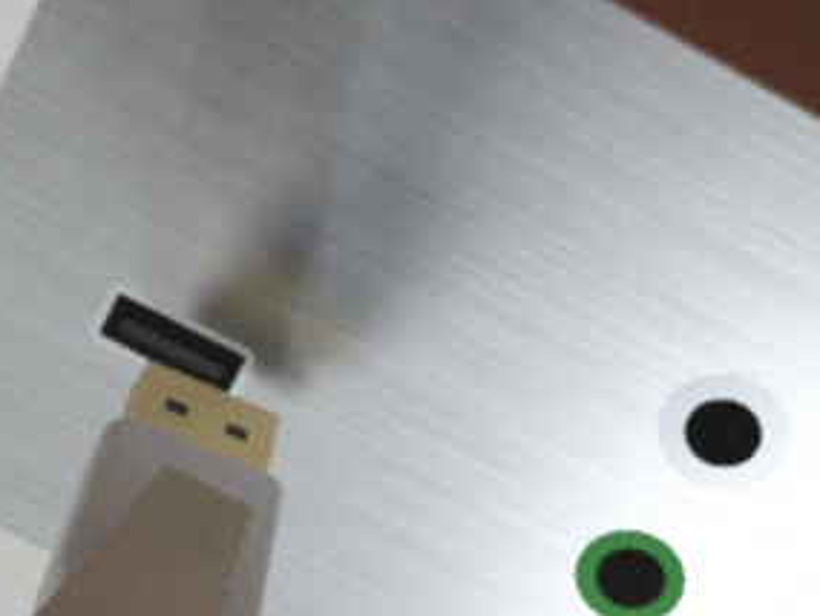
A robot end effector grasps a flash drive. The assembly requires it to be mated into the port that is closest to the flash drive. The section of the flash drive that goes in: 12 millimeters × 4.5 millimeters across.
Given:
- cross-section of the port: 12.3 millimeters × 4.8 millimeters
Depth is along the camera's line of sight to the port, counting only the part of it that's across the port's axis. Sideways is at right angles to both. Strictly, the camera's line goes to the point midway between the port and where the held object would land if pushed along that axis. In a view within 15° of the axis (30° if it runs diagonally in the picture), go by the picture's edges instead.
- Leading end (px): [204, 406]
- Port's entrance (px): [172, 345]
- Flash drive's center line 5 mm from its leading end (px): [196, 436]
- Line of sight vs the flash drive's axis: 31°
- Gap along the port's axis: 6.2 mm
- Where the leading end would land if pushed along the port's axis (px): [226, 374]
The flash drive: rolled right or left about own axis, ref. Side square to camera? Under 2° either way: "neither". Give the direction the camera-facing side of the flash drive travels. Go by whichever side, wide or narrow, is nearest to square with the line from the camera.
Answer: Right
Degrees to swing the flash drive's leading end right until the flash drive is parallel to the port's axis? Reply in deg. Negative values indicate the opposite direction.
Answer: +10
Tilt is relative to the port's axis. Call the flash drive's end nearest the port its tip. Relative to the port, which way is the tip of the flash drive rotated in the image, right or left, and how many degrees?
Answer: Left, 10 degrees
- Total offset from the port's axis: 5.2 mm
